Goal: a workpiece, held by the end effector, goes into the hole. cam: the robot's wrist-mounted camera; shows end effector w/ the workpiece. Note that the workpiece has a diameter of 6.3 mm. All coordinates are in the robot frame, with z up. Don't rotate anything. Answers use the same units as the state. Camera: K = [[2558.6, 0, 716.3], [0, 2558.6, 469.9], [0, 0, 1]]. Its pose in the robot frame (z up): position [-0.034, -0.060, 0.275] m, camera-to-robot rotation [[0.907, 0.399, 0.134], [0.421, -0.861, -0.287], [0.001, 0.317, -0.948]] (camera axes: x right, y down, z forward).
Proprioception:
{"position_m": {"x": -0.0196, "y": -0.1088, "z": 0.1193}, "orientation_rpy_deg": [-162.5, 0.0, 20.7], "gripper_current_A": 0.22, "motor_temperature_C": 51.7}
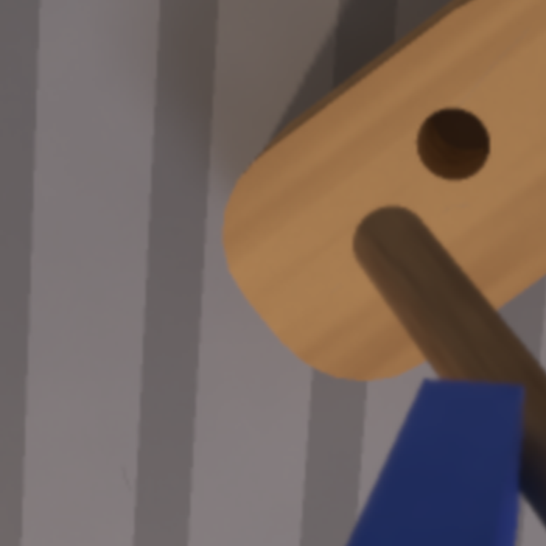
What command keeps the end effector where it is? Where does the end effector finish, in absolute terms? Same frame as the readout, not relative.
{"x": -0.0196, "y": -0.1088, "z": 0.1193}
